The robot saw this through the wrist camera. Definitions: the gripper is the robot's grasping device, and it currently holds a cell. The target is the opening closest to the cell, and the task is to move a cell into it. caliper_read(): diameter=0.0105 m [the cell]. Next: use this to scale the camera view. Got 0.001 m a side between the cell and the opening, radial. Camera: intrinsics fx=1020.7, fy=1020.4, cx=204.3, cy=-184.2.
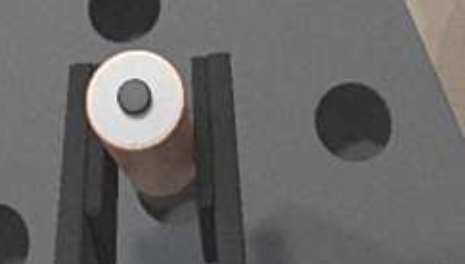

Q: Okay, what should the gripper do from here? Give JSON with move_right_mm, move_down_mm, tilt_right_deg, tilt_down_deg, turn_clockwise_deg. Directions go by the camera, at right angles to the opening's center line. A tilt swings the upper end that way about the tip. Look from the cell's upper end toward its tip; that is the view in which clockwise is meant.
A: {"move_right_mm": -0.1, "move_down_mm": -0.5, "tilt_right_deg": 0, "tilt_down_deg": 0, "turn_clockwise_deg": 0}
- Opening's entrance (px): (174, 182)
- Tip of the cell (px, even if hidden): (167, 169)
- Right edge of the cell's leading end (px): (202, 168)
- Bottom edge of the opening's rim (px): (174, 224)
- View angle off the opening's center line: 10°
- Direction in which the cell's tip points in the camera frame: [0.05, 0.47, 0.88]
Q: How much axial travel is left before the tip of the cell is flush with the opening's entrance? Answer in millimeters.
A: Hard to tell when looking along the axis: roughly 9 to 27 mm. A look from the side would settle it.
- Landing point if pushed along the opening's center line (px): (175, 186)
